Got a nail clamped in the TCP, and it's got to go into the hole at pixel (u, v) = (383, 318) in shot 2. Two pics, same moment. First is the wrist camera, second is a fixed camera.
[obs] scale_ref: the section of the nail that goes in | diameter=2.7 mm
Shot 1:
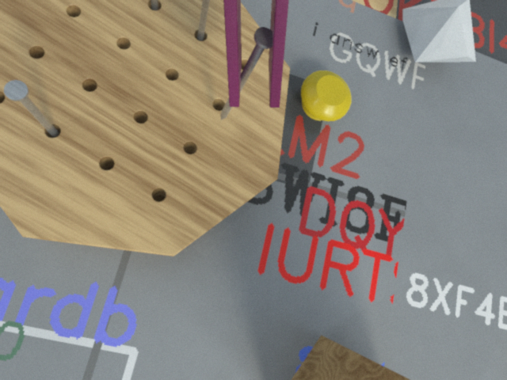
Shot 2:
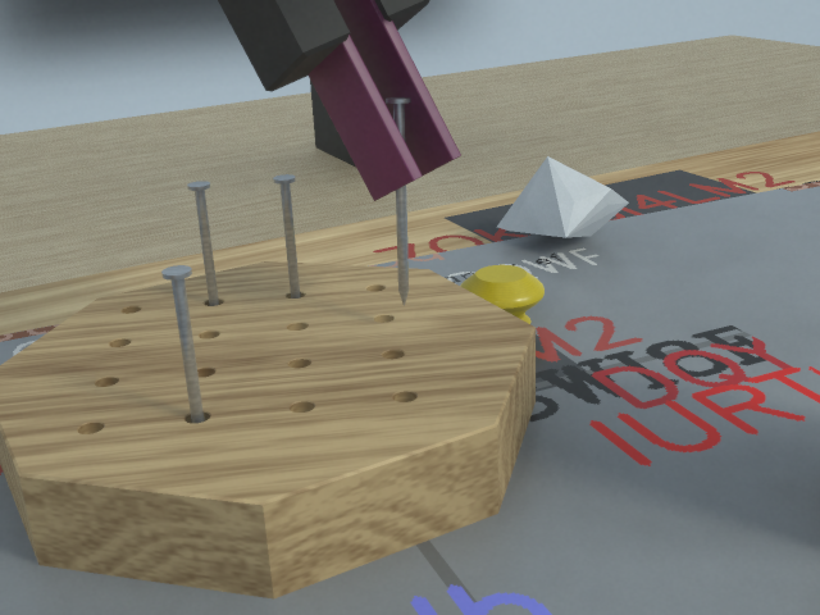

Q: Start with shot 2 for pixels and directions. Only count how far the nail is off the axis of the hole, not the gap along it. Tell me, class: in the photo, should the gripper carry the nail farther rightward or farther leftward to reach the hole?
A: It should carry it farther leftward.
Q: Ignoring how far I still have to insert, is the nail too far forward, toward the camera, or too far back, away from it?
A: It's too far forward.
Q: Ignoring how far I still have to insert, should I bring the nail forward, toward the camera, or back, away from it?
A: I should bring it back.
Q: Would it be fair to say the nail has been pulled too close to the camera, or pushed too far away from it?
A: pulled
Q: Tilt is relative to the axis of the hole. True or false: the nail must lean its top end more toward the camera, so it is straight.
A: True
